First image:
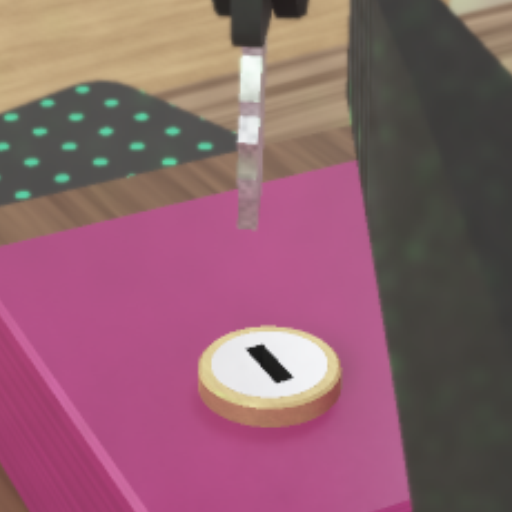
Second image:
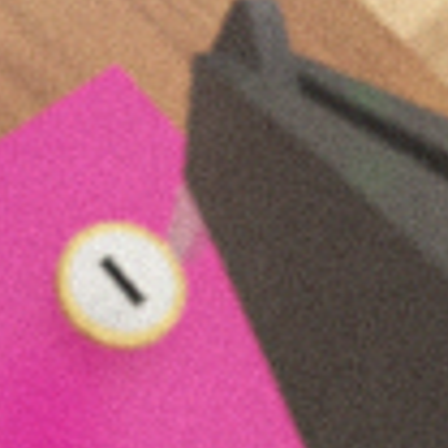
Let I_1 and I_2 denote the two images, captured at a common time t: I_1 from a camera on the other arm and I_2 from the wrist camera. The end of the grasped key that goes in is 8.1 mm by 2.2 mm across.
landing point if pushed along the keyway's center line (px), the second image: (142, 292)
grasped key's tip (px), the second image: (176, 242)

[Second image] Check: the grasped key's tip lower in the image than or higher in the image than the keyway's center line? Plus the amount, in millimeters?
1.6 mm lower
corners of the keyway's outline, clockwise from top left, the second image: (95, 262), (109, 252), (149, 300), (135, 310)

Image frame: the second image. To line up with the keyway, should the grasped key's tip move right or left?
left

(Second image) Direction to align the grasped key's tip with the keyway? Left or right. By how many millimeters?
2.7 mm left
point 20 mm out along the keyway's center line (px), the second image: (158, 223)

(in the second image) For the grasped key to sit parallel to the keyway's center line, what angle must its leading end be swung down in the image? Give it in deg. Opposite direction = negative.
0

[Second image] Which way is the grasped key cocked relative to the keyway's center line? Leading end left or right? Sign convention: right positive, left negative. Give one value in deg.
+2
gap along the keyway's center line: 17.9 mm
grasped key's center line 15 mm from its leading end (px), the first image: (251, 109)
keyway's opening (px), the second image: (122, 281)
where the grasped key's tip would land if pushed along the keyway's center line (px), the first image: (249, 354)
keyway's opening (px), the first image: (269, 363)
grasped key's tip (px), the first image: (248, 224)
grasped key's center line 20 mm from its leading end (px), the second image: (215, 175)

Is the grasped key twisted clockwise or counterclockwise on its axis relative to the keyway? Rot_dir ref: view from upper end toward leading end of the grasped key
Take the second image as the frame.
clockwise

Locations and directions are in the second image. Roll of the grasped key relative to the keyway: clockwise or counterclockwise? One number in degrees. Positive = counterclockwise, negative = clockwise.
-33

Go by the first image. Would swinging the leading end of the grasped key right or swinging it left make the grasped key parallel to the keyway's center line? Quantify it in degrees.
2° right

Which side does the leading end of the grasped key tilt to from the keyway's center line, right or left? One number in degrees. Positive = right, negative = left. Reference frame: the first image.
-2

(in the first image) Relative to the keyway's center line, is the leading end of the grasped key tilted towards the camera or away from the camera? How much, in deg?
0°
